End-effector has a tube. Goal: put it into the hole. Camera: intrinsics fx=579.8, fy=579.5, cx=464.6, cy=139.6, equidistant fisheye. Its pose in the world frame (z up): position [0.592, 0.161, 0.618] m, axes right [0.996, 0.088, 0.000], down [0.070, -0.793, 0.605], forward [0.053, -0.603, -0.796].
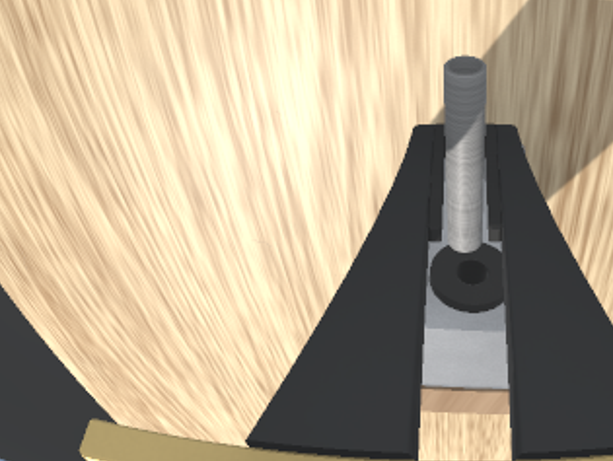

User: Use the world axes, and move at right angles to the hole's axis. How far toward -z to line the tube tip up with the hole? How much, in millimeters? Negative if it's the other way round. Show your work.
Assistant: Move to the right ≈ 2.9 mm, along [0.99, 0.00, 0.11]
Move away from the viewer ≈ 8.7 mm, along [0.11, 0.00, -0.99]
z: 2.9 × 0.11 + 8.7 × -0.99 = -8.3 mm
Answer: 8.3
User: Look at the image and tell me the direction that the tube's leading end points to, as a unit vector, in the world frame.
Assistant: [0.09, -1.00, 0.00]
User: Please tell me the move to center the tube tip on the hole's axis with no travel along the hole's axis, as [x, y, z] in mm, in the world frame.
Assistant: [3.8, 0.0, -8.3]
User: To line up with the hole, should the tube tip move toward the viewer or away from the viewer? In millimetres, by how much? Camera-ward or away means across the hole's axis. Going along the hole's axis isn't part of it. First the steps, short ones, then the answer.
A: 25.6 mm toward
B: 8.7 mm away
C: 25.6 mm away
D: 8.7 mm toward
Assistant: Leading end at (465, 239), hole at (472, 271)
Gap along the axis ≈ 21.5 mm
Pushed straight in, it lands at (457, 294)
Its miss has a component of 25.0 px toward the viewer
Scale that way ≈ 2.87 px/mm
Offset = 25.0 / 2.87 = 8.7 mm
Answer: B
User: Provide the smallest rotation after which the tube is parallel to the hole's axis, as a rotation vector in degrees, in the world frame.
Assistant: [0, 0, -5]
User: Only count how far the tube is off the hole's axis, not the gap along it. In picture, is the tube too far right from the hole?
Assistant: No
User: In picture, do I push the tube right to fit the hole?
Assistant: Yes
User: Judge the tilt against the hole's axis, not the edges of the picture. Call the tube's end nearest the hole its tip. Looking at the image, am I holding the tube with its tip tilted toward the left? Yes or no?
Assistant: No
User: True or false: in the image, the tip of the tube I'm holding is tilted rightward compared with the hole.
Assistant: True
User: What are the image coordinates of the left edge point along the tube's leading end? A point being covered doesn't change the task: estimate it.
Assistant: (448, 238)
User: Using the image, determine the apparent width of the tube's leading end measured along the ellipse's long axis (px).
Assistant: 34 px
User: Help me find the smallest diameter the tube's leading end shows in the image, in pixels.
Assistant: 25 px
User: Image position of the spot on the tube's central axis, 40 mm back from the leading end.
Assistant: (465, 97)
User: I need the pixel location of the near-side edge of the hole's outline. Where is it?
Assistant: (470, 283)
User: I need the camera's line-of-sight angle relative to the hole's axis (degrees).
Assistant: 40°
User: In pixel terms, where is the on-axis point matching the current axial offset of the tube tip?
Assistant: (480, 216)
